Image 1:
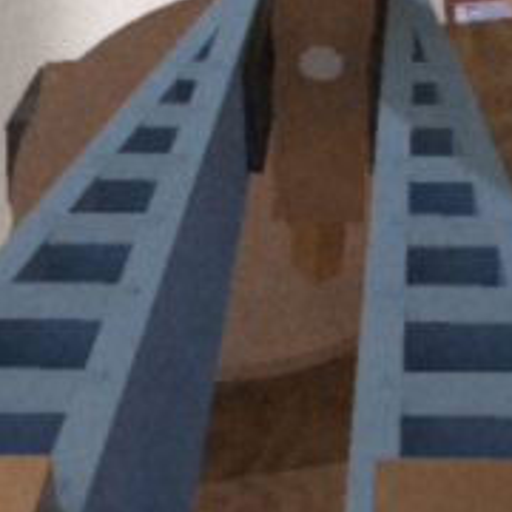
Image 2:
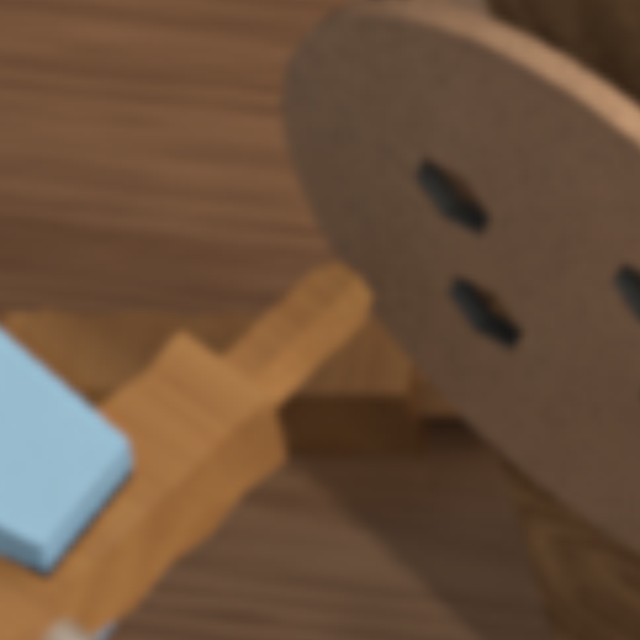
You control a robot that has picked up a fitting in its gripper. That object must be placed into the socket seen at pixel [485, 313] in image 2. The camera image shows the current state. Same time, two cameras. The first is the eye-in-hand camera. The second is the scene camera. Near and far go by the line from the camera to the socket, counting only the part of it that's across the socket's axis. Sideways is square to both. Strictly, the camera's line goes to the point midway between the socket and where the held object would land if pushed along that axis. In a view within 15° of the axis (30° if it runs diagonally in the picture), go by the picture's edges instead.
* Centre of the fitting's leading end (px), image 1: (317,267)
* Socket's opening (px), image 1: (313,205)
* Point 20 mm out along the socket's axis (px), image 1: (310,93)
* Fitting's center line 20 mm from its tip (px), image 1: (321,155)
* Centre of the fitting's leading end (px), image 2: (352,282)
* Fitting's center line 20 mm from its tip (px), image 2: (201,426)
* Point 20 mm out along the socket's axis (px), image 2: (342,458)
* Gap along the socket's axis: 3.8 mm
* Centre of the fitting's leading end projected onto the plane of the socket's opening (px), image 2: (379,255)
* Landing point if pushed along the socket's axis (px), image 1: (318,289)
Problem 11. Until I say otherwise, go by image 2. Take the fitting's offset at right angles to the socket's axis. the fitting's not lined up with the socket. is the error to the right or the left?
to the left
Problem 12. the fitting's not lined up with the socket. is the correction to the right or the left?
to the right
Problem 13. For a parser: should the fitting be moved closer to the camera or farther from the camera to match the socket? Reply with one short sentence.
It should be moved closer to the camera.
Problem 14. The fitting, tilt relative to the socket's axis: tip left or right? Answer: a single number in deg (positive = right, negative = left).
+1
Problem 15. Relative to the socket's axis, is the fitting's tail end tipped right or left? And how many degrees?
1° left
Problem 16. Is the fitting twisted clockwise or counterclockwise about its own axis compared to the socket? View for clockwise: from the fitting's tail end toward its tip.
Clockwise
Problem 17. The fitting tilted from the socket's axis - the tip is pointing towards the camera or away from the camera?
Towards
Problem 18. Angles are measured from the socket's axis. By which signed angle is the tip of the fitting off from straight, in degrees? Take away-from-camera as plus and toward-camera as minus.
-3°
